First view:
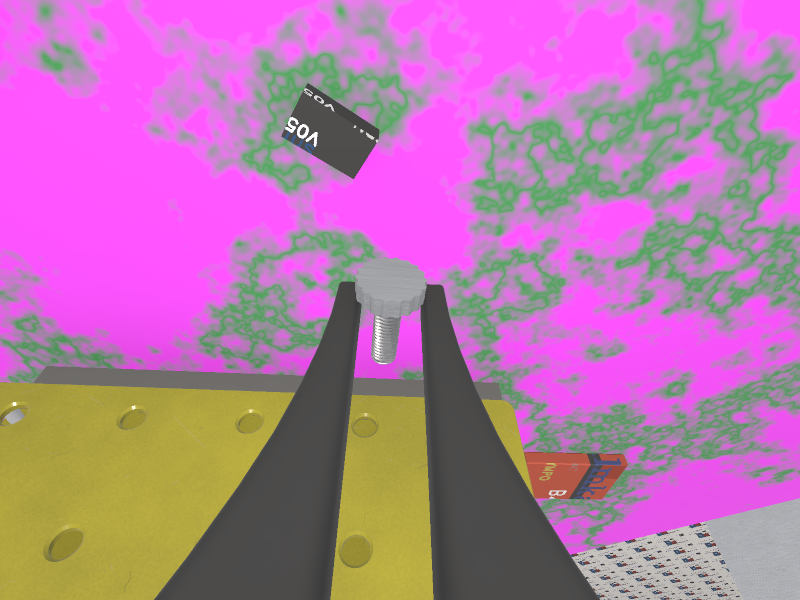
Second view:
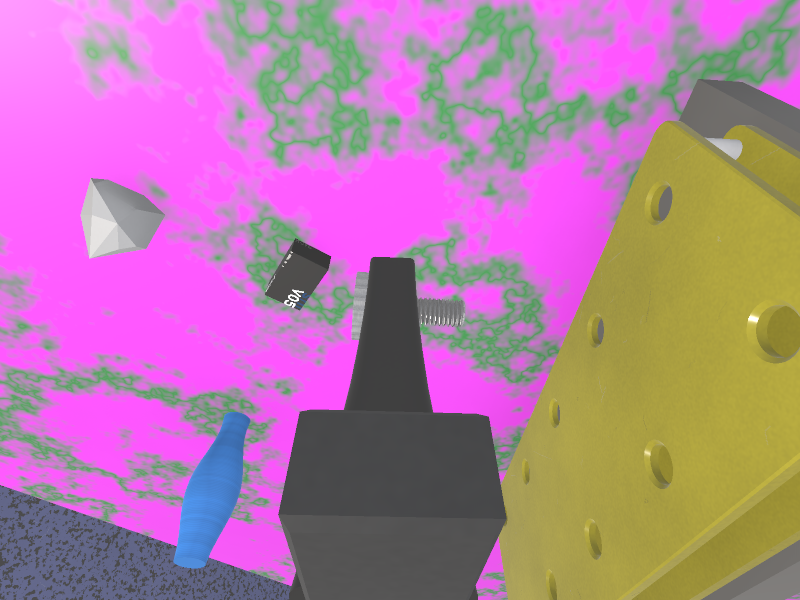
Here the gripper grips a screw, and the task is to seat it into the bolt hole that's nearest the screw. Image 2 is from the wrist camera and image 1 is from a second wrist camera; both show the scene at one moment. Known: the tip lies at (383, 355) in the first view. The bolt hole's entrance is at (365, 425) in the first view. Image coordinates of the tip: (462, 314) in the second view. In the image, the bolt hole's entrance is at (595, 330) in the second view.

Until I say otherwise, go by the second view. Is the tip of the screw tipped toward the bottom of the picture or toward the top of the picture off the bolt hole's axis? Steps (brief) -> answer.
Tip at (462, 314)
30 mm back along its center line: (357, 305)
If it were straight, that would be at (357, 309)
The difference has a component of 3.3 px toward the top of the picture
At about 3.55 px/mm, that's 3.3 / 3.55 = 0.9 mm
Its rear end leans asin(0.9 / 30) = 2° that way, so its tip points toward the bottom of the picture
Final answer: down
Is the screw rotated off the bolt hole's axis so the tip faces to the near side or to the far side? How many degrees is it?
far side, 1 deg
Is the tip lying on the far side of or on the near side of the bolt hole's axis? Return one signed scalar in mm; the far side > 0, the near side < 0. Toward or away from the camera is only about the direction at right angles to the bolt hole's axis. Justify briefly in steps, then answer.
The second view: tip at (462, 314), bolt hole at (595, 330)
The first view: tip at (383, 355), bolt hole at (365, 425)
Let g be the gap along the axis, d the offset away from the second view's camera, and s the offset downward in the second view
s ≈ -3.0 mm
In the second view it looks 34.6 mm out along the axis: 0.9 g + 0.44 d + 0.01 s = 34.6
In the first view it looks 5.6 mm across the axis (right is positive): -0.64 d - 0.77 s = 5.6
Solving: g = 41.0 mm, d = -5.1 mm
Final answer: -5.1
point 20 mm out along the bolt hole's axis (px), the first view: (365, 392)
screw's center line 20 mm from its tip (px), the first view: (388, 308)
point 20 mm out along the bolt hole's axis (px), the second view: (529, 327)
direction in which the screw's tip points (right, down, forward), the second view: [0.99, 0.08, 0.06]
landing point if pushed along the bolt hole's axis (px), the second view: (604, 320)
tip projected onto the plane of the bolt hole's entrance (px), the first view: (380, 429)
